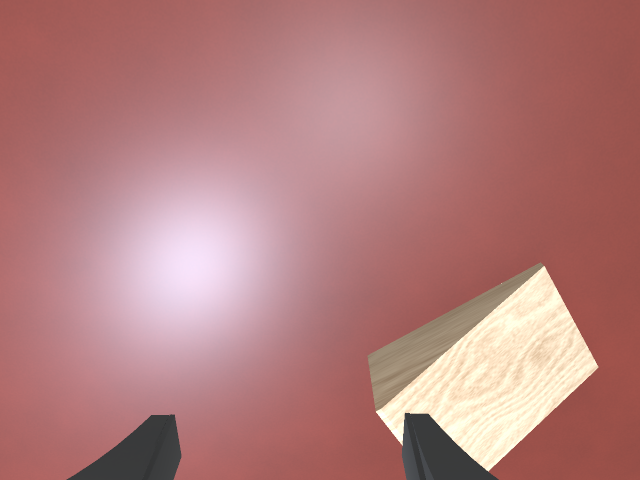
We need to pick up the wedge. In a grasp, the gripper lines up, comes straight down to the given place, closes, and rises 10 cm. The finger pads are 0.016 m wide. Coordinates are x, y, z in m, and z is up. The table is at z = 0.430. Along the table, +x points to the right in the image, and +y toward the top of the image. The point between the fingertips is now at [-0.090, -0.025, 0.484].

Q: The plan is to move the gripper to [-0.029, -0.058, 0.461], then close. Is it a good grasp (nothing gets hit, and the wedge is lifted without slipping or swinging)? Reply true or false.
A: false

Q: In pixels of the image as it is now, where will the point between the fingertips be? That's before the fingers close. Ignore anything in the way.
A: [469, 454]
